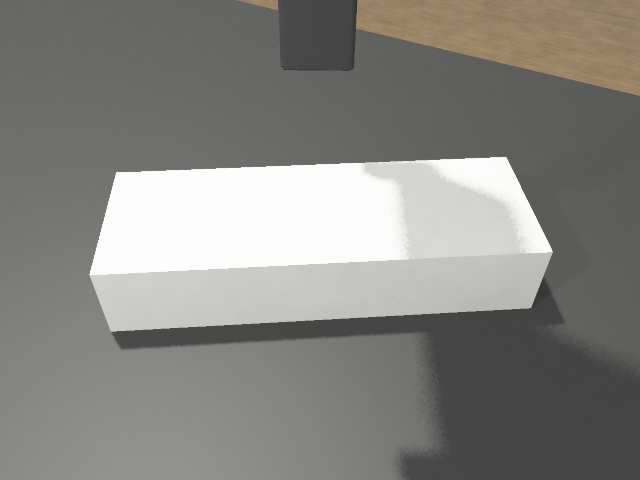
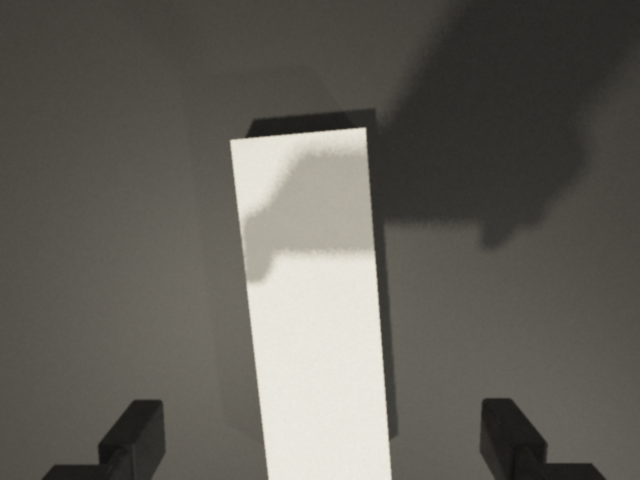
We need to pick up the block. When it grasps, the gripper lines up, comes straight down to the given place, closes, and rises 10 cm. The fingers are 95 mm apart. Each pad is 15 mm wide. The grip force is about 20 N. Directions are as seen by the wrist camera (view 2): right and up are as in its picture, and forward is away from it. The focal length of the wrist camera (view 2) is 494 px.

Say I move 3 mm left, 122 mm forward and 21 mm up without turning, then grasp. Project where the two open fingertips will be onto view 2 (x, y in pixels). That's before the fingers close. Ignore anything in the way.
(228, 304) and (402, 304)

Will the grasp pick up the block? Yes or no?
Yes
